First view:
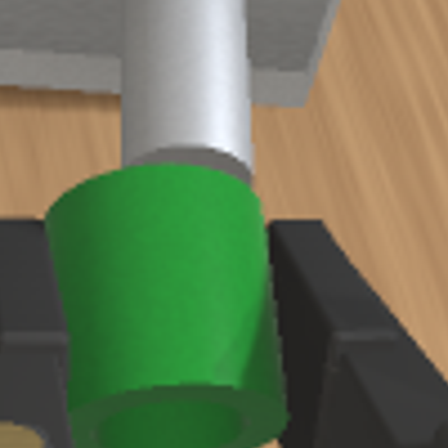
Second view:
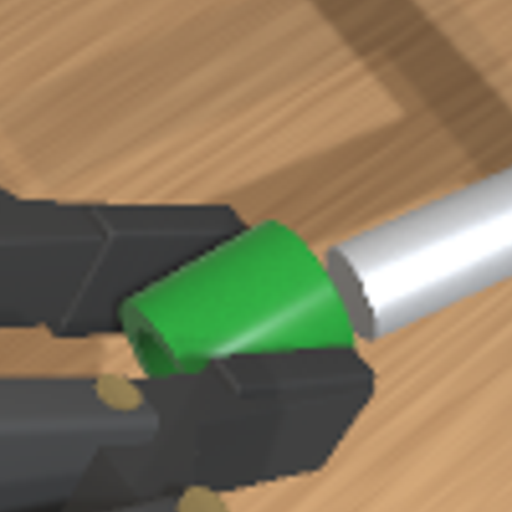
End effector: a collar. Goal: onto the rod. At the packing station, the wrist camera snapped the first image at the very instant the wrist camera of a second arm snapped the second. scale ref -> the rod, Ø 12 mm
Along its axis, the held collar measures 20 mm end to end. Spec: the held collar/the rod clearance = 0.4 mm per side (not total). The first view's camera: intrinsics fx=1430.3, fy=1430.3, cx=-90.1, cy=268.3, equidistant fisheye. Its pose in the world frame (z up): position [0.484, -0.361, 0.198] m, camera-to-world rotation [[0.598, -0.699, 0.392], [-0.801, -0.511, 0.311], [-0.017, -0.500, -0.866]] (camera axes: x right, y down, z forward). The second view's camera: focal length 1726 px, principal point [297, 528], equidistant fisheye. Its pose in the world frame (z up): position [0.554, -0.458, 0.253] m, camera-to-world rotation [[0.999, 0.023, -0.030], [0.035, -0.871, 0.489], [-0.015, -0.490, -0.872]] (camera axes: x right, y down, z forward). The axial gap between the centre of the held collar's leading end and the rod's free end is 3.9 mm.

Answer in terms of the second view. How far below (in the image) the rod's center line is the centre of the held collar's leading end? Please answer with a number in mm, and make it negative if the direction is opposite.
-2

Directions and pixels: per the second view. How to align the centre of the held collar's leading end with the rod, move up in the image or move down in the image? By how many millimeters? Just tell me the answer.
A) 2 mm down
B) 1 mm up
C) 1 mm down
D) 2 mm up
A

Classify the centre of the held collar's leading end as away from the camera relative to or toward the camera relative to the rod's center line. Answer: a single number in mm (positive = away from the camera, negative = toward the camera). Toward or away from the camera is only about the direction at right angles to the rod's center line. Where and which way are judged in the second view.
2

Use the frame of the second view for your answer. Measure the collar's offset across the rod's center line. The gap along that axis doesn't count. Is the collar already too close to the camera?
No
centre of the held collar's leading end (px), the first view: [152, 220]
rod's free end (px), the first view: [186, 183]
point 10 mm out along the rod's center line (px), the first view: [187, 281]
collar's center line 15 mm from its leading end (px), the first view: [166, 378]
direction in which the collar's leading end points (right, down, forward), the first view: [0.00, -0.89, 0.47]
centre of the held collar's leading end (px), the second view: [307, 291]
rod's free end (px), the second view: [349, 294]
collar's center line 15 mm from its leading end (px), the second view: [199, 355]
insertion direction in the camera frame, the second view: [0.87, -0.43, 0.23]
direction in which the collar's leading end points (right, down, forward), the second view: [0.82, -0.52, 0.23]
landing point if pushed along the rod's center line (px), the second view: [336, 278]
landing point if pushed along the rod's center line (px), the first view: [152, 183]
